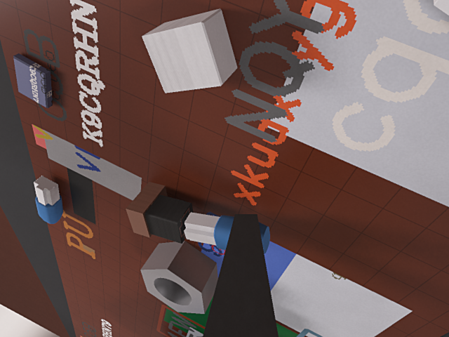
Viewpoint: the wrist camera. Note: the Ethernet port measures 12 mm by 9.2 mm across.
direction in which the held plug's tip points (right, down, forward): [-0.92, -0.09, 0.39]
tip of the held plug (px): [190, 226]
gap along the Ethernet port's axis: 4.2 mm
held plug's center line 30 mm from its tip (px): [252, 237]
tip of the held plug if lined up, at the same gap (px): [194, 225]
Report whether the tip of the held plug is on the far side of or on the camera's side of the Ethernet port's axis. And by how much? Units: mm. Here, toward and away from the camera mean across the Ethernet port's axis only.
camera's side, 4.9 mm
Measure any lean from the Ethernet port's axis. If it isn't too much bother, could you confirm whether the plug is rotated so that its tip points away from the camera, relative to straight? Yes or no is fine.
Yes
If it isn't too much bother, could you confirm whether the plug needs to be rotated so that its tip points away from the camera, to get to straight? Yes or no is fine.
No
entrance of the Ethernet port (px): [186, 223]
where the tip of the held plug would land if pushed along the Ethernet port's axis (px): [182, 223]
